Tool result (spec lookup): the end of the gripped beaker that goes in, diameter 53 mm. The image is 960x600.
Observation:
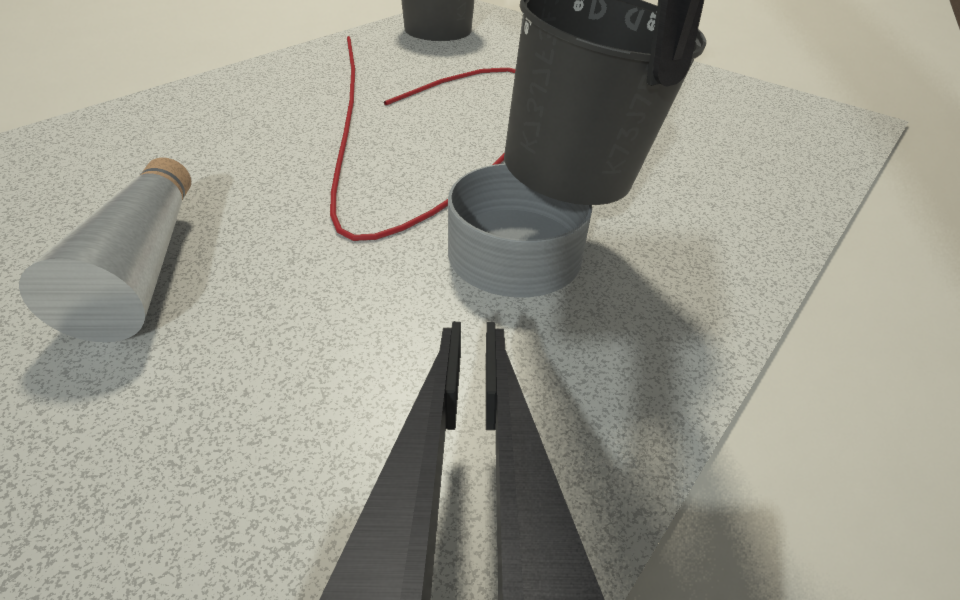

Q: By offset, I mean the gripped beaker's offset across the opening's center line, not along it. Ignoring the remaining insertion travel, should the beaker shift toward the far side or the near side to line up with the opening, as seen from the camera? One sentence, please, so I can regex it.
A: It should shift toward the near side.
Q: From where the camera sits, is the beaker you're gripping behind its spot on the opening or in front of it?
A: Behind
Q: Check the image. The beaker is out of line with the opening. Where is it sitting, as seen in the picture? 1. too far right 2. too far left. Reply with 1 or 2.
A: 1
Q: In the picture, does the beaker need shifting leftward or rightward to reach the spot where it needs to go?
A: It needs shifting leftward.
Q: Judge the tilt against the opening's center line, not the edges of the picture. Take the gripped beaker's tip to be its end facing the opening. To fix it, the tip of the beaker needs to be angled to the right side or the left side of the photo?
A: It needs to be angled to the right side.
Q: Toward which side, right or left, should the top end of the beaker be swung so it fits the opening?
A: left
